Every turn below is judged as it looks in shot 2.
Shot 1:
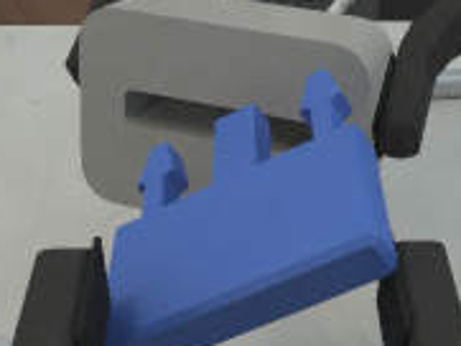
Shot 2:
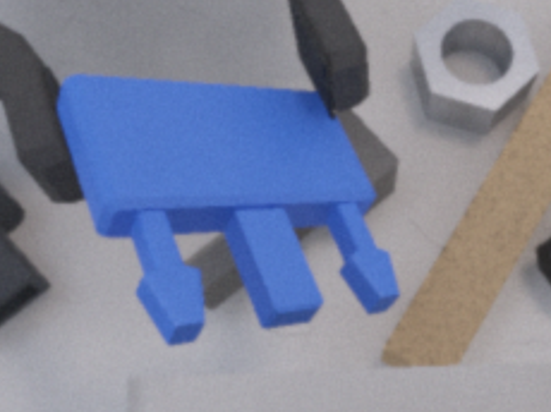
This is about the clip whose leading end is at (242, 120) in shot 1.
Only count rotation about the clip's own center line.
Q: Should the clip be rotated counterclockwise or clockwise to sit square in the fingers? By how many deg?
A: 30° counterclockwise
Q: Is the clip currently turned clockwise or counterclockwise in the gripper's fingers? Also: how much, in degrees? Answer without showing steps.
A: 30° clockwise
